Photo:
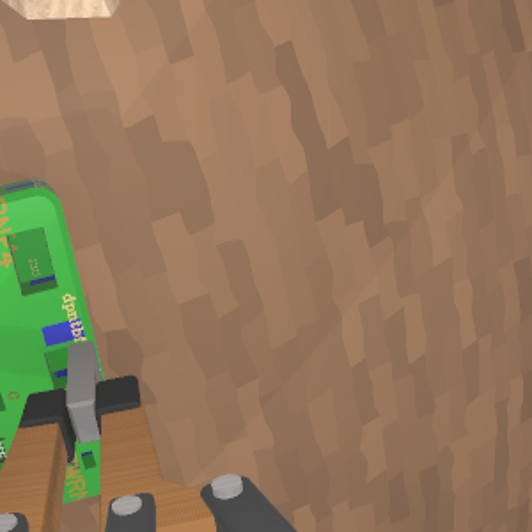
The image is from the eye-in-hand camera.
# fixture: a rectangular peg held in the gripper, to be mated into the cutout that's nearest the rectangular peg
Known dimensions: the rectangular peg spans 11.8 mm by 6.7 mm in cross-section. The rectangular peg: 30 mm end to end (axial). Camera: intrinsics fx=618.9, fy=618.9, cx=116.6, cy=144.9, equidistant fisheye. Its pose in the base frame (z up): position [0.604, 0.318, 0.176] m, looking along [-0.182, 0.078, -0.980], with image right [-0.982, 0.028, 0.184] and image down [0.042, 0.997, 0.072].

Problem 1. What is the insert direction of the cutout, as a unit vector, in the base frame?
[0.00, 0.00, -1.00]

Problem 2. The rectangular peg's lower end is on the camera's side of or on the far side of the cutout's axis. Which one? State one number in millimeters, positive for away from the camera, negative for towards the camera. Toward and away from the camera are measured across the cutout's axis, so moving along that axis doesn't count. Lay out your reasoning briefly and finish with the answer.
Leading end at x=85, y=359, cutout at x=61, y=368
Gap along the axis ≈ 0.9 mm
Pushed straight in, it lands at x=85, y=358
Its miss has a component of 4.2 px towards the camera
Scale that way ≈ 3.28 px/mm
Offset = 4.2 / 3.28 = 1.3 mm
=> -1.3

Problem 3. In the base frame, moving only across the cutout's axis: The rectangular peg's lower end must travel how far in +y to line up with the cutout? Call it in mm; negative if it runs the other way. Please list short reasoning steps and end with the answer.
Move right ≈ -7.0 mm, along [-0.98, -0.21, 0.00]
Move away from the camera ≈ 1.3 mm, along [-0.21, 0.98, 0.00]
y: -7.0 × -0.21 + 1.3 × 0.98 = 2.7 mm
=> 2.7

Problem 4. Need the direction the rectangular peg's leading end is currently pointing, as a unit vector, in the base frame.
[-0.13, -0.10, -0.99]

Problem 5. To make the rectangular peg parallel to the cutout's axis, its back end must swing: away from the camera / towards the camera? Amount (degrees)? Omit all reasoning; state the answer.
4 degrees towards

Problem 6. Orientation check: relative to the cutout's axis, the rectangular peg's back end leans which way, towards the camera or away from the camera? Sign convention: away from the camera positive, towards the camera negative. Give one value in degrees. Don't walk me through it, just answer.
4

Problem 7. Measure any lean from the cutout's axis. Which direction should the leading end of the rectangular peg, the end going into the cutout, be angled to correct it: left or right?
left

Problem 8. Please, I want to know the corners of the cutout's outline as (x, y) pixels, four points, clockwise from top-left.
x=43, y=352, x=68, y=346, x=79, y=384, x=54, y=390

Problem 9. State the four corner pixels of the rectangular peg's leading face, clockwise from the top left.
x=72, y=345, x=90, y=341, x=98, y=372, x=80, y=376

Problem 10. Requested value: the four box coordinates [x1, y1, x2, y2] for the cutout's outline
[43, 346, 79, 390]

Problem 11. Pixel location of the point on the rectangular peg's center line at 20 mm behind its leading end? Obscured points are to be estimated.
x=86, y=399

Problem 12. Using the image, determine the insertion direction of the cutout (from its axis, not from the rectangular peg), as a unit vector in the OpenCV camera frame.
[-0.18, -0.07, 0.98]

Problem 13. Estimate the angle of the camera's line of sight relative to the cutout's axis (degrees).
25
